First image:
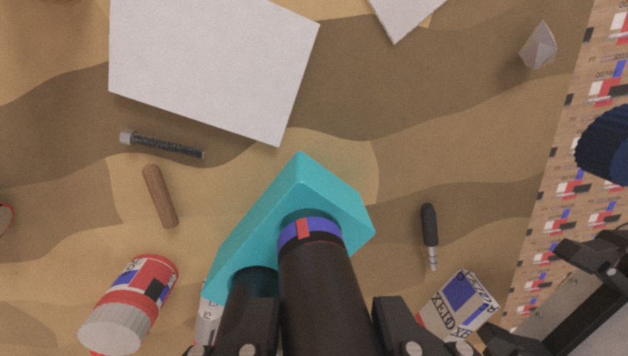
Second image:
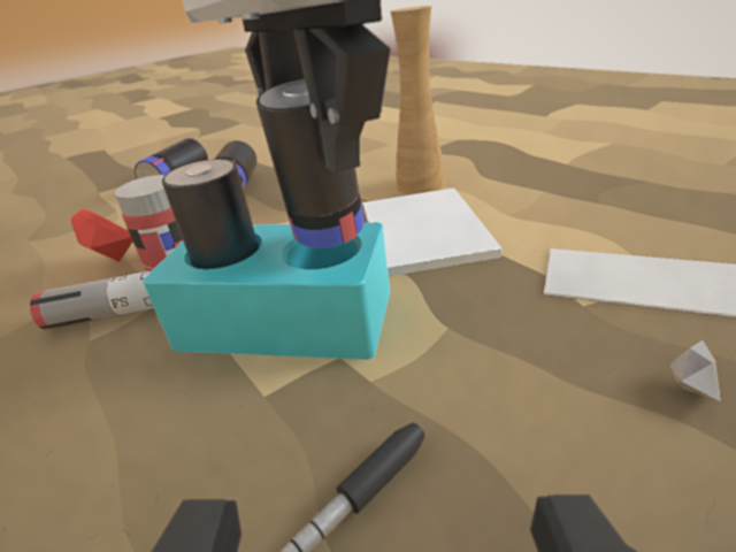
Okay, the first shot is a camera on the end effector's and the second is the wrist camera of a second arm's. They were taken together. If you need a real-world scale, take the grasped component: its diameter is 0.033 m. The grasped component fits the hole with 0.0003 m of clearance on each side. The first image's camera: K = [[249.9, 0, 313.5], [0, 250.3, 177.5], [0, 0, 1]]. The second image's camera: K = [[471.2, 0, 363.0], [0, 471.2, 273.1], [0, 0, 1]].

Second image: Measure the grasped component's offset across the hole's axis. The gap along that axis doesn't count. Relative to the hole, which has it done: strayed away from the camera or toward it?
away
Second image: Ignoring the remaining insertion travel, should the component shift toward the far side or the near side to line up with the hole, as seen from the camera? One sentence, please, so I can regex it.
It should shift toward the near side.
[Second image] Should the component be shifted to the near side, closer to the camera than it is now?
Yes
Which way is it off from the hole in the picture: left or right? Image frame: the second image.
Right
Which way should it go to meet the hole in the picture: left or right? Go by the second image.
Left
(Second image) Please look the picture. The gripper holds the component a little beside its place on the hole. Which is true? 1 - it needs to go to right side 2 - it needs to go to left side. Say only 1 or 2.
2
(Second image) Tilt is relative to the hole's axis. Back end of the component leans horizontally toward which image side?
Left
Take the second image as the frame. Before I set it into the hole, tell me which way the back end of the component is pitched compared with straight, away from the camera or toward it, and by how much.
Toward the camera by 7°
